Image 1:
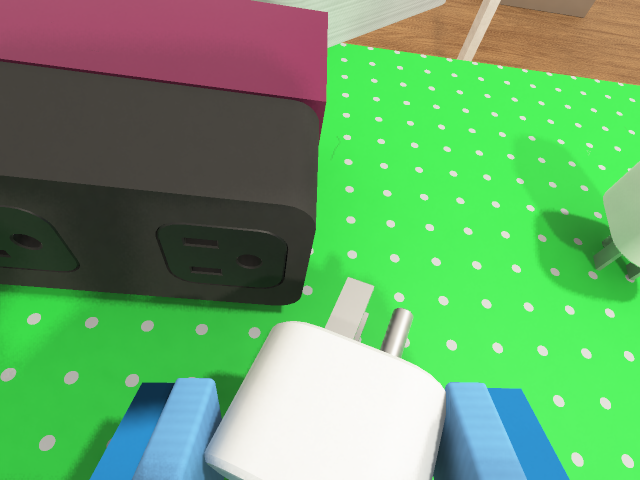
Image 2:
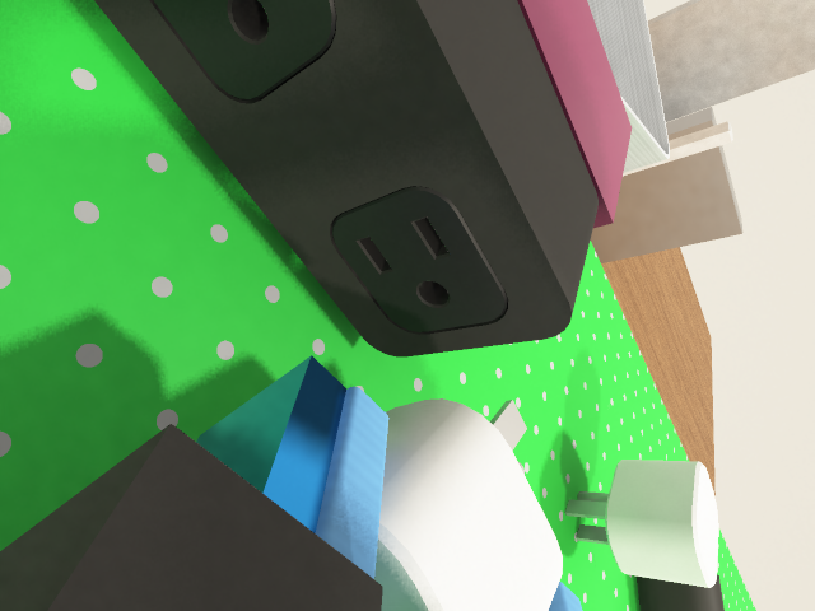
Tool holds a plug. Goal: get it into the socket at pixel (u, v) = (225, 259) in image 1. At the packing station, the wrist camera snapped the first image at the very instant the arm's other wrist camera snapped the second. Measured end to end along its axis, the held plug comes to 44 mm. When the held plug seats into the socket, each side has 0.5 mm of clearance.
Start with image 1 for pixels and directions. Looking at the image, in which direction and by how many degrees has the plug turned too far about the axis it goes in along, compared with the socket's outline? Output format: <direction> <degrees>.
counterclockwise 9
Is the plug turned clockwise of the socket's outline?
No.
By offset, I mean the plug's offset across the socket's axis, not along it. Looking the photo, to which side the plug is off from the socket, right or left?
Right
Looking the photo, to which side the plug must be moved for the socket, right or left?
Left
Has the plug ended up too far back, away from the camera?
Yes
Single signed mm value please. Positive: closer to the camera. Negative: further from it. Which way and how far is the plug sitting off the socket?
-1.3
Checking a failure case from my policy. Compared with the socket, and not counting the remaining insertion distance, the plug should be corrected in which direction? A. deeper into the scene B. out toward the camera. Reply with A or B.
B
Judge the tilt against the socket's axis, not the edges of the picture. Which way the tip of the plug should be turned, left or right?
It should be turned to the left.
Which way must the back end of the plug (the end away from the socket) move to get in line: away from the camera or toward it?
Away from the camera
